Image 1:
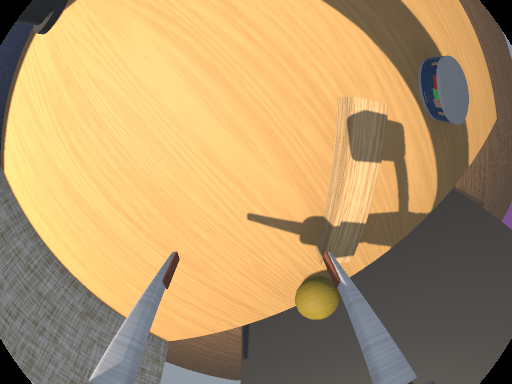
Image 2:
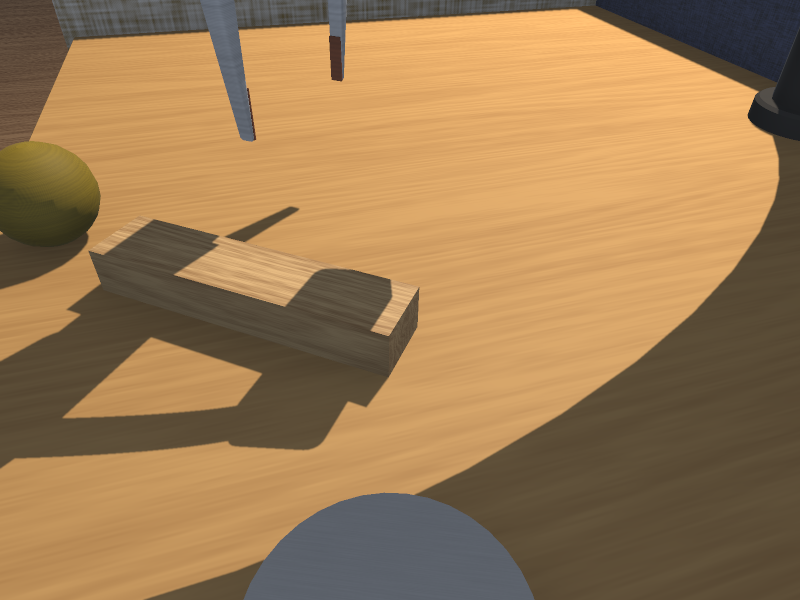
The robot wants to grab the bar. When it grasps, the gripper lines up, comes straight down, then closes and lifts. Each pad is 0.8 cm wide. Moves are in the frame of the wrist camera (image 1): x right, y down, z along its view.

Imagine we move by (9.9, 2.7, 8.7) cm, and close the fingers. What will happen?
It's held firmly, and lifts cleanly.

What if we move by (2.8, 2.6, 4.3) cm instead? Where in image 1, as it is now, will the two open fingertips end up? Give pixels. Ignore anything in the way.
(227, 267) and (332, 262)

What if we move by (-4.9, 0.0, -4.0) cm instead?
(90, 262) and (252, 286)

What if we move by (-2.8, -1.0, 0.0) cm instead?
(145, 237) and (286, 242)

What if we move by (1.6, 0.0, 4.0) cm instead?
(213, 241) and (324, 239)

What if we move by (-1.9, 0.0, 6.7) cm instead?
(187, 233) and (283, 234)

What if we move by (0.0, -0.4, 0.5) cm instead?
(181, 247) and (321, 247)

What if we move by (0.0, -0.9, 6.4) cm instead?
(203, 226) and (302, 226)
